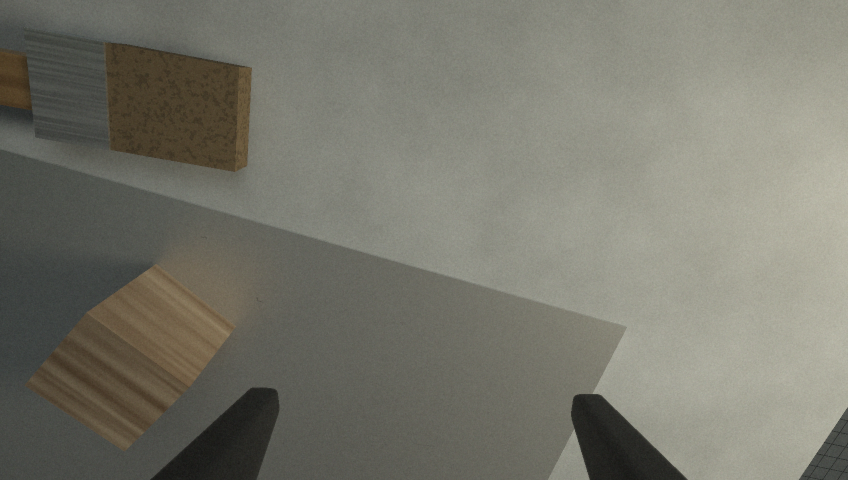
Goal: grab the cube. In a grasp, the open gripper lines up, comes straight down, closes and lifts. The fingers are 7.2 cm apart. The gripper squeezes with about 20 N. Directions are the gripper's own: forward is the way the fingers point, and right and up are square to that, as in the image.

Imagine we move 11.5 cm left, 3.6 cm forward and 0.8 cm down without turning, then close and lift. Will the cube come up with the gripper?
No

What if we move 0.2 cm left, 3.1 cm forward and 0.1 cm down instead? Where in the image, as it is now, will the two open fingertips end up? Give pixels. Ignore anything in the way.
[302, 337] and [535, 341]

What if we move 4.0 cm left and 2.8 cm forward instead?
[175, 337] and [413, 341]
